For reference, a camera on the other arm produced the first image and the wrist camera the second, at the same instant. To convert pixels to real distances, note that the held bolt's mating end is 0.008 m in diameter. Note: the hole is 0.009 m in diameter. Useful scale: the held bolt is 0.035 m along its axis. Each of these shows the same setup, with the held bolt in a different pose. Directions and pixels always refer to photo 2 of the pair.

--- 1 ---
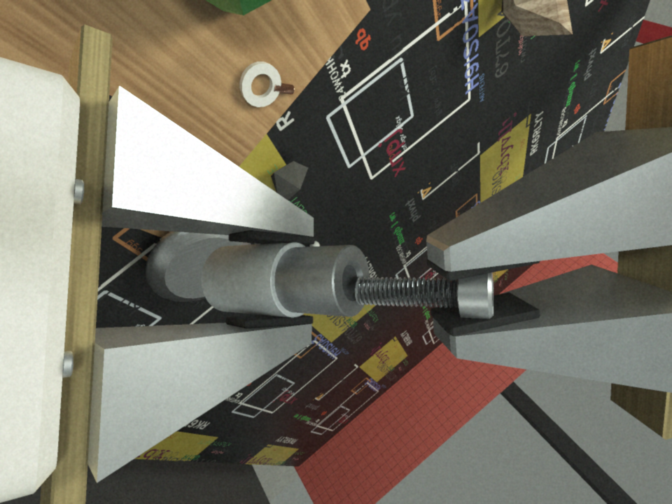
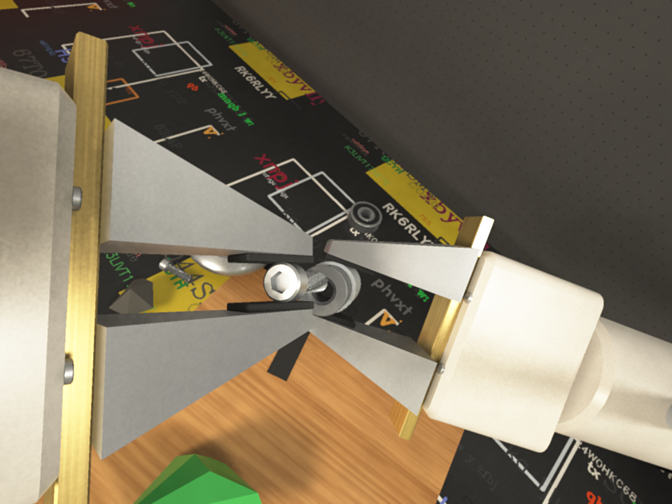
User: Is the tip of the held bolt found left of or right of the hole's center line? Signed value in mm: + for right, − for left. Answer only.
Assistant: -1

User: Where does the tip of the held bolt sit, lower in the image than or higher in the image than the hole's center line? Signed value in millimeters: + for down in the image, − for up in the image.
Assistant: -3

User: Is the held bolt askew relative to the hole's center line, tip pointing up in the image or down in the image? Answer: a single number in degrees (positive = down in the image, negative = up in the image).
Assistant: 3

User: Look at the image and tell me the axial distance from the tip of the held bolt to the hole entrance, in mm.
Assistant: 1

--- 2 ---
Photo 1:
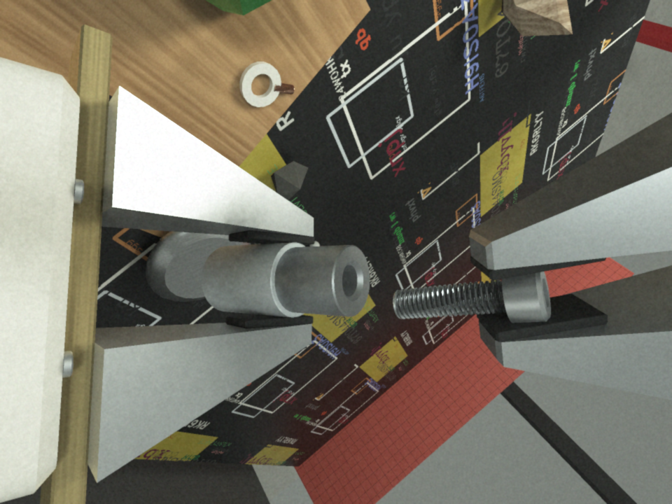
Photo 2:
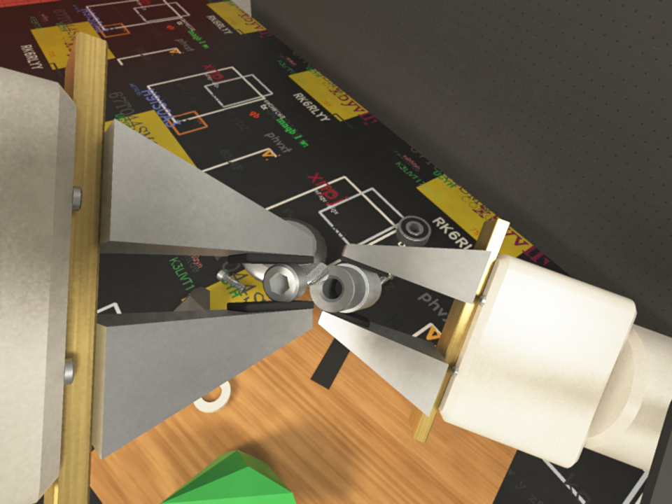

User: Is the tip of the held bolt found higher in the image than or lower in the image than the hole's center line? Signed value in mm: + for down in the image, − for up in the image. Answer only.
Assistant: -7

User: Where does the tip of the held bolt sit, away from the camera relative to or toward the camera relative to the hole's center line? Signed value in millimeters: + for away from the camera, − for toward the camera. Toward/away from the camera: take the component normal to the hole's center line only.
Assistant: 0

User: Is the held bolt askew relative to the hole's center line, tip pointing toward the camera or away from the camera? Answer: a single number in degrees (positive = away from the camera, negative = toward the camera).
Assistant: -1

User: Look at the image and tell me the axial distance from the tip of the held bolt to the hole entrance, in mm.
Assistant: 13

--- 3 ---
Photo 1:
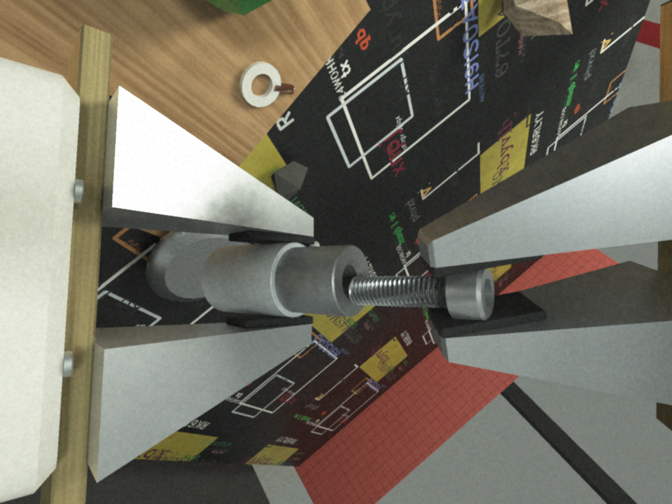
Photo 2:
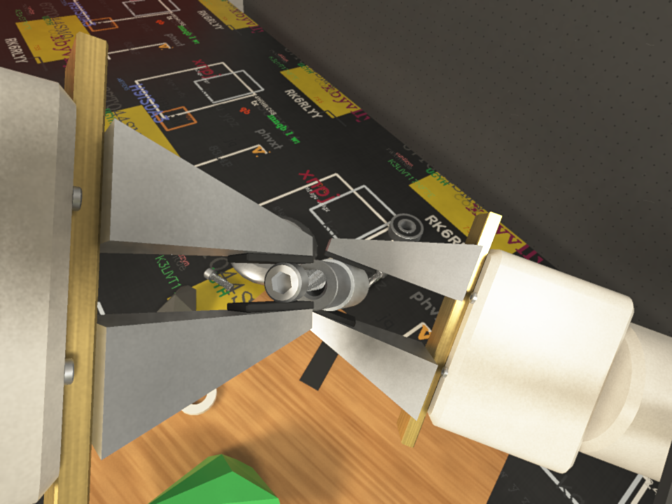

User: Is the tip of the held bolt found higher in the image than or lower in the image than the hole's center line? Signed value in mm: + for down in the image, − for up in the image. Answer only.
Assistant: -2

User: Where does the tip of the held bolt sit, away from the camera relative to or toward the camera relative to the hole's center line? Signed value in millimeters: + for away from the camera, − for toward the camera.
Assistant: -2

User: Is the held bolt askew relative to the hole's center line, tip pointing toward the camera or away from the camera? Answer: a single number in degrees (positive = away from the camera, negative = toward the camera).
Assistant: 2

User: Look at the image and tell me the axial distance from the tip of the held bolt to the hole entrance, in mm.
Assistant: 2

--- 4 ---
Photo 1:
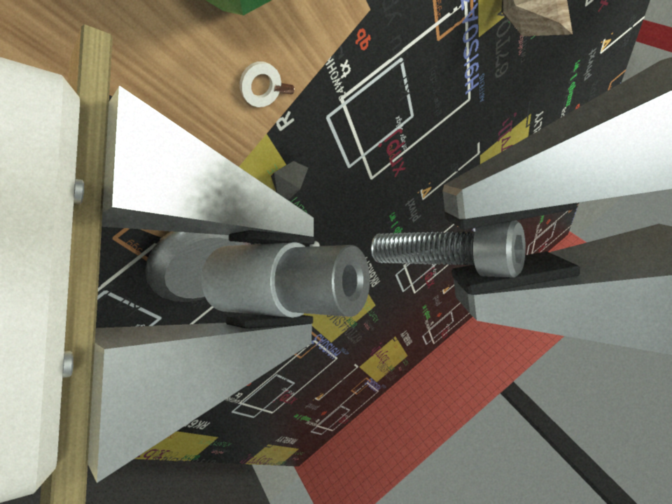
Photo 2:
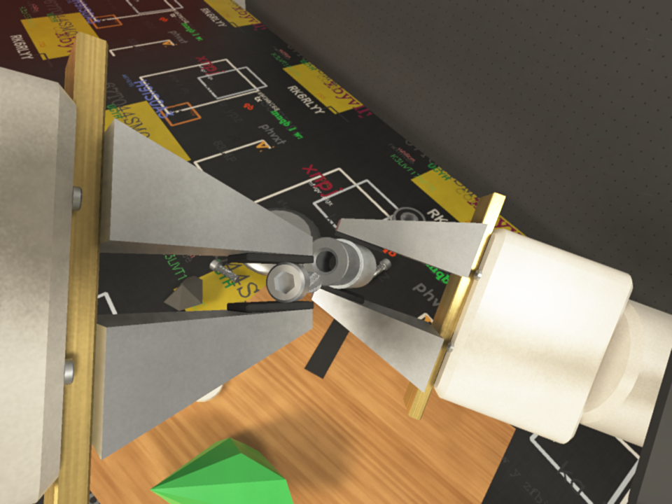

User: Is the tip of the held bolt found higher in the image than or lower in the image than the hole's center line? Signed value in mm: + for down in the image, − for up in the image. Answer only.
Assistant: 9

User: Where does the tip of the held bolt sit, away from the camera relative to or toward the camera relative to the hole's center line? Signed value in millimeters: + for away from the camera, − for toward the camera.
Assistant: 2

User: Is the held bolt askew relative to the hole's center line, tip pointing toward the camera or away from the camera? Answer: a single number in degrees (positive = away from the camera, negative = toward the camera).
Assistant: 6

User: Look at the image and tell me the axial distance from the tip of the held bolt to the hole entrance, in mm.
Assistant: 8

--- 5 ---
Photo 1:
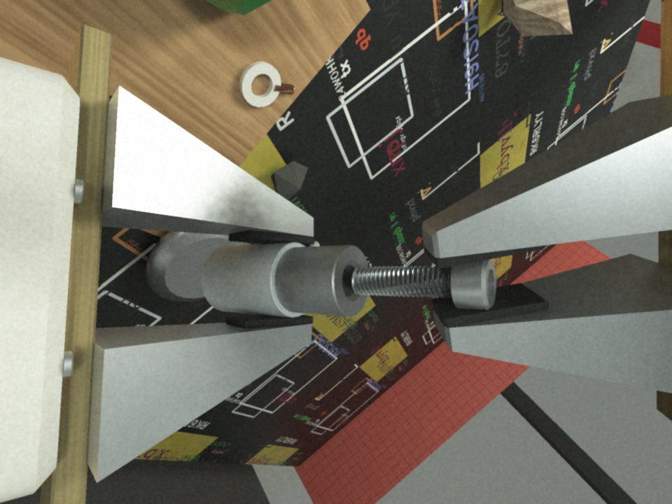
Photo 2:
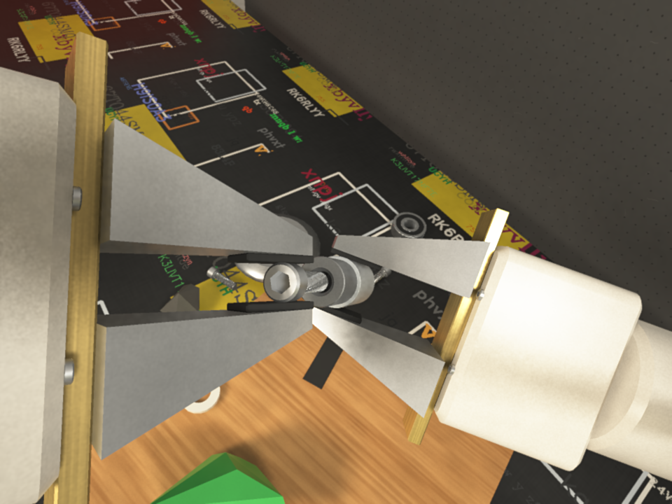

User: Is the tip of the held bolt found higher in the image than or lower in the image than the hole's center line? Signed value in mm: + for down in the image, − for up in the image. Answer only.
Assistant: 0

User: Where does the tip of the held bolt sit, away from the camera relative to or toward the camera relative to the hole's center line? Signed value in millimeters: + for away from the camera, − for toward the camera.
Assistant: 0

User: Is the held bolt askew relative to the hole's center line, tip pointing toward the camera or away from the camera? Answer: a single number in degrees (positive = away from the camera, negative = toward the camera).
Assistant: 0

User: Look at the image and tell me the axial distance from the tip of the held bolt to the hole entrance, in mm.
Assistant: 2
